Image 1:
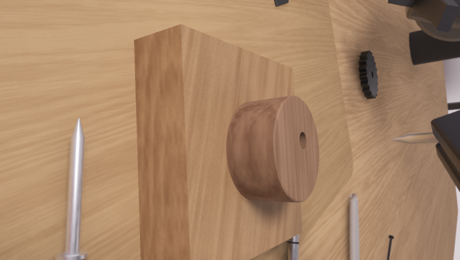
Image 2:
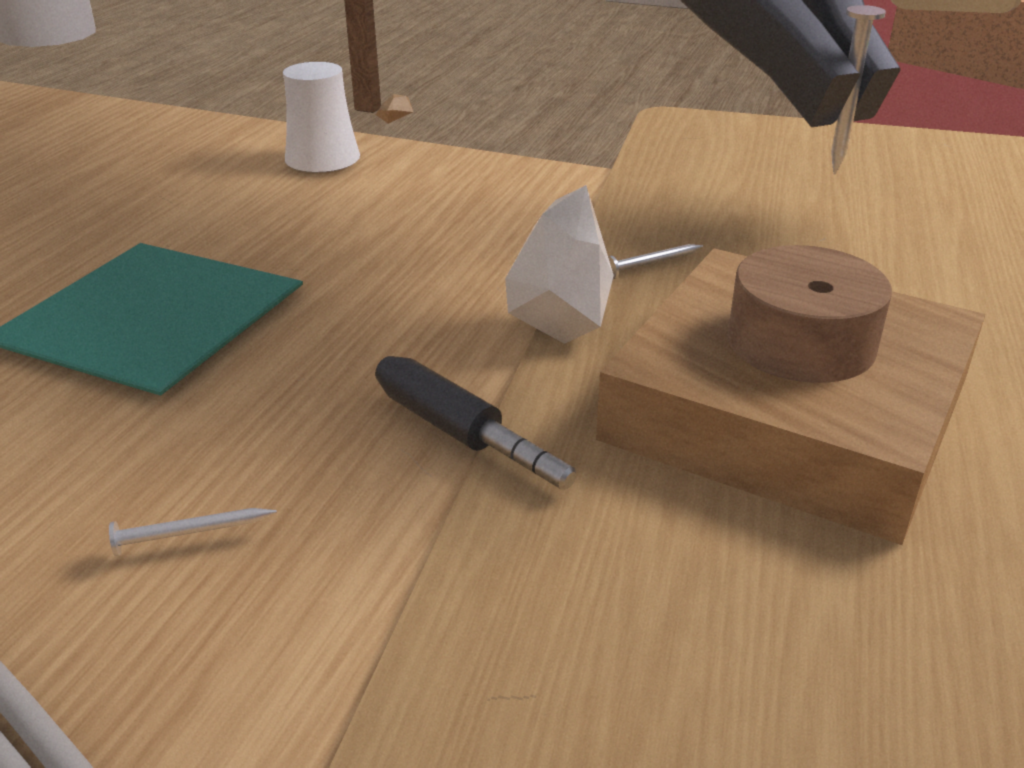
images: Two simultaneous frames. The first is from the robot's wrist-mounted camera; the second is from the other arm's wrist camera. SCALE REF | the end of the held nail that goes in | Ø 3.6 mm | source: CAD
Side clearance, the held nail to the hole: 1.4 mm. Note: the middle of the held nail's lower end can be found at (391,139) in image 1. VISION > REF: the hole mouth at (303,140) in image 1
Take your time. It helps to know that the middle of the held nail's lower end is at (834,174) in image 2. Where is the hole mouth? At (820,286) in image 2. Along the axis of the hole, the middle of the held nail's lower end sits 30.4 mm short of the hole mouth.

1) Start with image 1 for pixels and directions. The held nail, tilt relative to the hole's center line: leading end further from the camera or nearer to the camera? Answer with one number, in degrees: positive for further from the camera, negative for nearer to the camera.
0

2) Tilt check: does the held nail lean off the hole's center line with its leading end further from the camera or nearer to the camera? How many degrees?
0 degrees
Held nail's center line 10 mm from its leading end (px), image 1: (426,137)
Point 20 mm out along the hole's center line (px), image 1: (357,136)
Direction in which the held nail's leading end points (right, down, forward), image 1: [-0.82, 0.08, 0.57]
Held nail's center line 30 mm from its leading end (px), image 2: (859,45)
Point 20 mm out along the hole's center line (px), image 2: (834,214)
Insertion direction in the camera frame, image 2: [0.00, 0.82, 0.57]
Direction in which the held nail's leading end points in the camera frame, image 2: [0.00, 0.82, 0.57]
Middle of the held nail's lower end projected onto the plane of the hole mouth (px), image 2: (812,287)
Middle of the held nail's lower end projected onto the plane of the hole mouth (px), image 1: (304,144)
